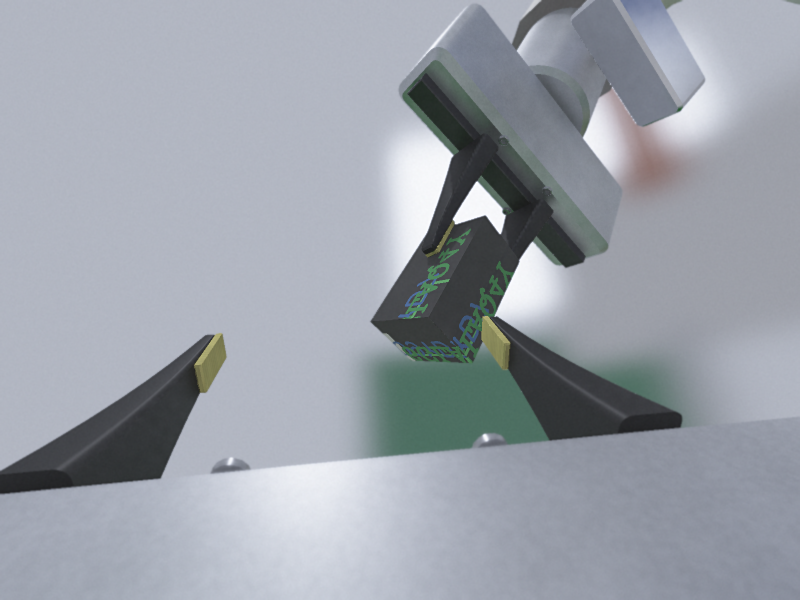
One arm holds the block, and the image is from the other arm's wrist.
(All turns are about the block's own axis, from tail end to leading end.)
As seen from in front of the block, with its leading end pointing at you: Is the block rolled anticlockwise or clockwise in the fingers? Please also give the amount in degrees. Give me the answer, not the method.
clockwise, 8°
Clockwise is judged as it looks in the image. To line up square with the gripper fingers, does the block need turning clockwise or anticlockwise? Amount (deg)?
anticlockwise, 8°
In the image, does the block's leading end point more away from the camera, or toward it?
toward
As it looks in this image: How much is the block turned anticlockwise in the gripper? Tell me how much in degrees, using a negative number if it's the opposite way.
-8
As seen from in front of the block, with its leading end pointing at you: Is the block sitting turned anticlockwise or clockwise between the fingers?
clockwise
